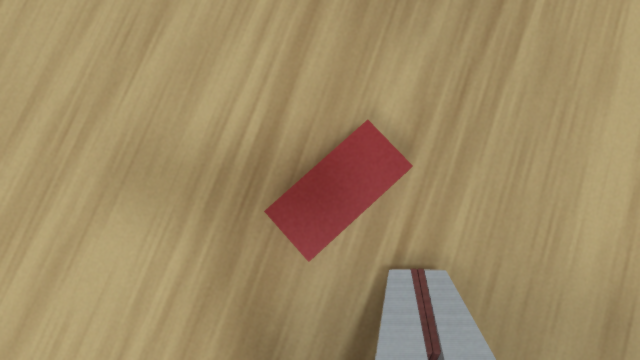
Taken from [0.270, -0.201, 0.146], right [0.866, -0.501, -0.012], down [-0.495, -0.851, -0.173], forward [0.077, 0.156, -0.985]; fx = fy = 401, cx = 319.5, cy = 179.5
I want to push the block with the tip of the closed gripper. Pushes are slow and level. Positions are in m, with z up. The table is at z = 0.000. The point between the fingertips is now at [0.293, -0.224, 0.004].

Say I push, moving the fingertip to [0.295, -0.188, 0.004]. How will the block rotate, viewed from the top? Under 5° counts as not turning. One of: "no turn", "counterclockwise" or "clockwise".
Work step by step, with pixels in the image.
The push goes from [415, 274] to [365, 181].
In the image, it goes mostly up.
The center of mass is at [338, 191].
The push's line passes right of the center of mass.
Pushing up, right of the center of mass, turns it counterclockwise.
Answer: counterclockwise

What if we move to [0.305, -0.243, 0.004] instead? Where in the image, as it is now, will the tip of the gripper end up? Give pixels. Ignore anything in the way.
[475, 307]

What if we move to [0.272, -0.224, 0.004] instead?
[362, 306]
